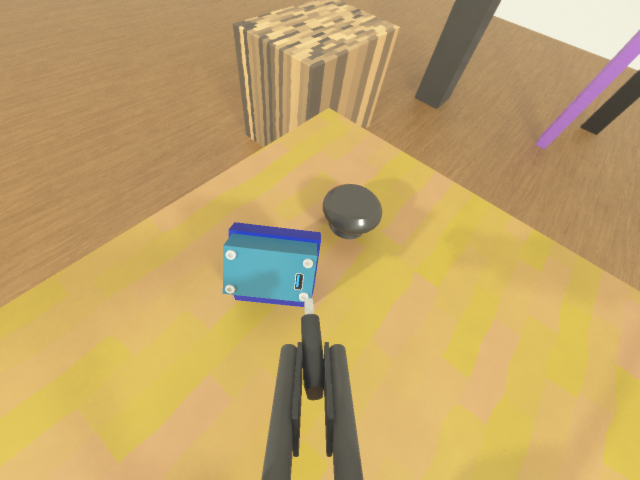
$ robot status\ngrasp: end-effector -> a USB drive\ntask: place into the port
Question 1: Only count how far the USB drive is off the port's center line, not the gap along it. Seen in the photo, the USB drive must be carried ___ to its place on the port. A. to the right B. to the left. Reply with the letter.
B
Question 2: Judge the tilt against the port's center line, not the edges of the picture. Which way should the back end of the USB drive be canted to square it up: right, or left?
It should be canted left.
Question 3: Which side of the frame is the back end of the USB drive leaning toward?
Right
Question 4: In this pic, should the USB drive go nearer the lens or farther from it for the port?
Farther
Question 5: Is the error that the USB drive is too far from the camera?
No
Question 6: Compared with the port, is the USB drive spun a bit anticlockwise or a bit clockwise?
anticlockwise
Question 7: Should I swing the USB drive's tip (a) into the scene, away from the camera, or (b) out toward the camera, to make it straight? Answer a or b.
a
